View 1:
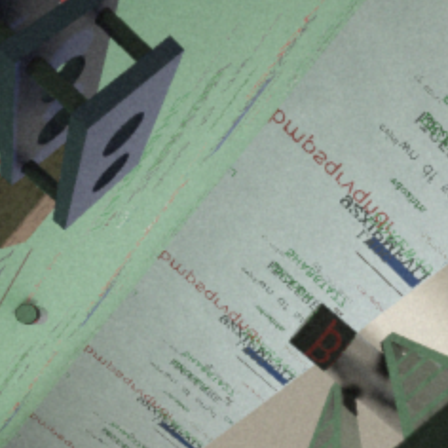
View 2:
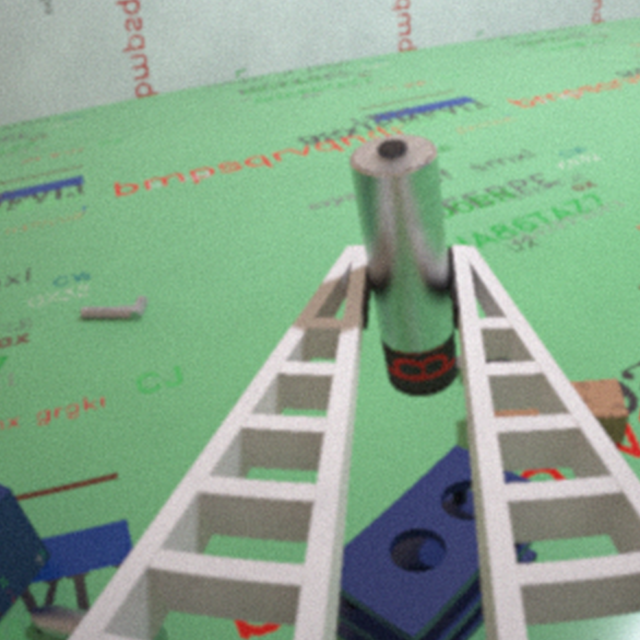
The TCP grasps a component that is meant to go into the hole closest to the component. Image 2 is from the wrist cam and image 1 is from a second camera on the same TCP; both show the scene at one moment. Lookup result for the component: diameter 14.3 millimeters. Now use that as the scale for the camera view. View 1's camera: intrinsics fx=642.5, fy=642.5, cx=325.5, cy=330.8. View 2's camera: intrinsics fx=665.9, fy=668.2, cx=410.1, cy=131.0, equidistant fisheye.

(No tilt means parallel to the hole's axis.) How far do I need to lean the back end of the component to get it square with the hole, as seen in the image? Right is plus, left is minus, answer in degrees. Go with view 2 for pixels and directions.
4°

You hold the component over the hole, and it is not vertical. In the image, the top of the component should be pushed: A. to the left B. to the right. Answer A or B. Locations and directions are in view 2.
B

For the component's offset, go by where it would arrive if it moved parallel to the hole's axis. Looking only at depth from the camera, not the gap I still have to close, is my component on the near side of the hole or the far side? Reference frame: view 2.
It's on the near side.

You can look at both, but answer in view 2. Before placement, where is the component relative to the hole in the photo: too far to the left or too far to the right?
It's too far to the right.

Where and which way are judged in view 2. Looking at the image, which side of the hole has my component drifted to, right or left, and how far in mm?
Right, 4 mm

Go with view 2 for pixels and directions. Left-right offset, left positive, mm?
-4 mm

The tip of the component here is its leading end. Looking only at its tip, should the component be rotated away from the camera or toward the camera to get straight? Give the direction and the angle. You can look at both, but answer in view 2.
Toward the camera, 5°

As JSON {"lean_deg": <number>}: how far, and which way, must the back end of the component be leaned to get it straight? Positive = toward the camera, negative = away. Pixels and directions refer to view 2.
{"lean_deg": -5}

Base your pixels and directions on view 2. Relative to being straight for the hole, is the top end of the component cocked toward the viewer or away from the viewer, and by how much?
Toward the viewer, 5°
